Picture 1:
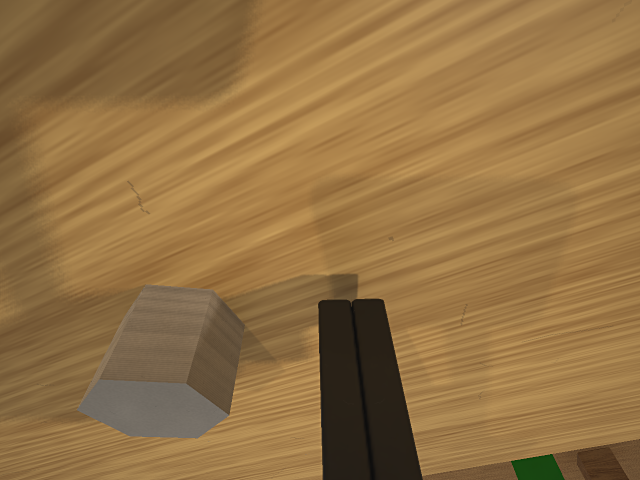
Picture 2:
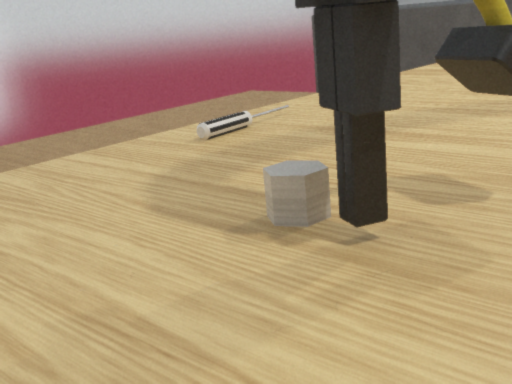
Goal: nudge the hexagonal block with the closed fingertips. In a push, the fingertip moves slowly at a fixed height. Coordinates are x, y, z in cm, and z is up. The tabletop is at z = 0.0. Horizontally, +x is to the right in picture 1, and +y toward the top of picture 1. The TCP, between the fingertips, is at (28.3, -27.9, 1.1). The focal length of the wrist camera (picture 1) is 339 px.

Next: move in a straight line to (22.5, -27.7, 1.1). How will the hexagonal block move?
It slides, and turns counterclockwise by about 40° (seen from above).
